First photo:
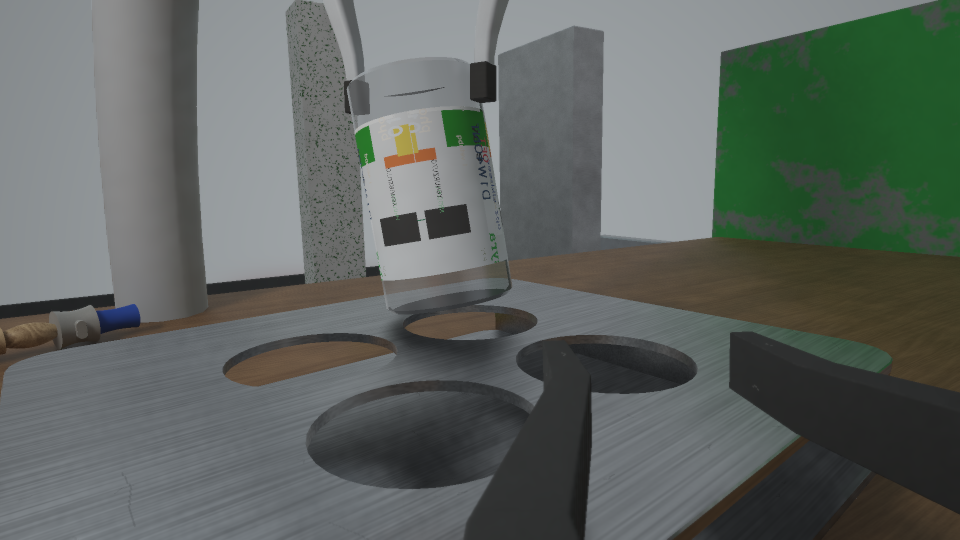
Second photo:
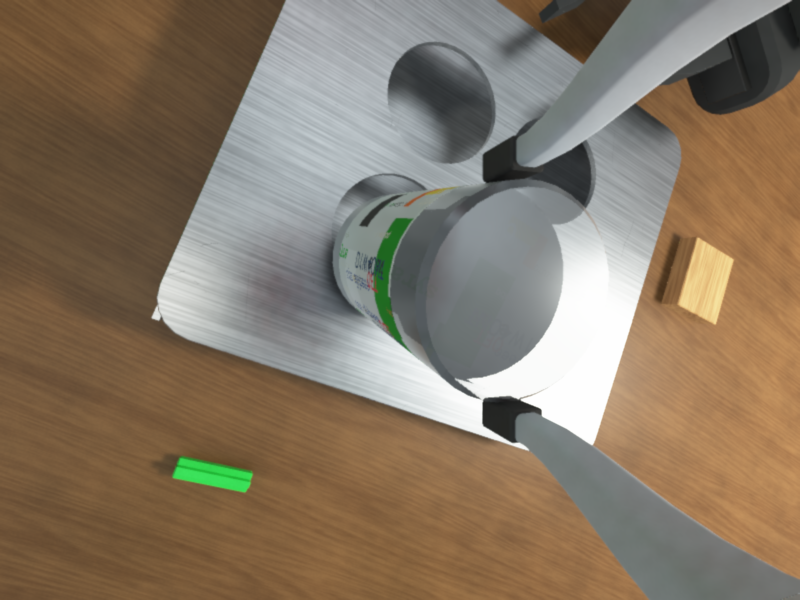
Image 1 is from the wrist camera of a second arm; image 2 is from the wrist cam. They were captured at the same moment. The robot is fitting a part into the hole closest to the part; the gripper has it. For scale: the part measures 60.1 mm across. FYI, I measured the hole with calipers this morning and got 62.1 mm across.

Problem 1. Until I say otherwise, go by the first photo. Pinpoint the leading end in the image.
(450, 300)
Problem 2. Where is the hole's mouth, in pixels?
(470, 320)
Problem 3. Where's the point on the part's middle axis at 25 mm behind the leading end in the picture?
(441, 248)
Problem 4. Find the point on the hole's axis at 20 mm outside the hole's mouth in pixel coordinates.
(469, 277)
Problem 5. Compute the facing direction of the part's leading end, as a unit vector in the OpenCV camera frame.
[0.16, 0.98, 0.08]
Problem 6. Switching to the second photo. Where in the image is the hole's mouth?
(393, 236)
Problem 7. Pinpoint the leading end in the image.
(393, 258)
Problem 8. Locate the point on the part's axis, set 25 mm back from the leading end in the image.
(412, 264)
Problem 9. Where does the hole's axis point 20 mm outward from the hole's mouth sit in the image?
(407, 230)
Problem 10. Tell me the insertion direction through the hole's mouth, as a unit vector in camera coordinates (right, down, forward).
[-0.35, -0.02, 0.94]
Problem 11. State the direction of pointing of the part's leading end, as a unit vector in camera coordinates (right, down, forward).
[-0.34, -0.18, 0.92]
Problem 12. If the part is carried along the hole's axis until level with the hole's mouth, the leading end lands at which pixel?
(388, 259)
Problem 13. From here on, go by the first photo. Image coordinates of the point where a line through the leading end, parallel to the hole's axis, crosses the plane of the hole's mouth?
(450, 316)
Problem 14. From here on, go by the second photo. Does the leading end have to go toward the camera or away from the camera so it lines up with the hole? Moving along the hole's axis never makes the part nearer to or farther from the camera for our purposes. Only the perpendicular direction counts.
away
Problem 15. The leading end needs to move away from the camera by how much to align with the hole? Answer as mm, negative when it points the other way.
5.7
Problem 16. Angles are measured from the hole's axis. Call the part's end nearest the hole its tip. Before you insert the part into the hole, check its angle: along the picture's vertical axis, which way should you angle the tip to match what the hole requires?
Down
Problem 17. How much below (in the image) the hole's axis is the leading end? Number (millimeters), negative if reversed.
10.8
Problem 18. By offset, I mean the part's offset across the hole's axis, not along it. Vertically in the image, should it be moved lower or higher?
Higher
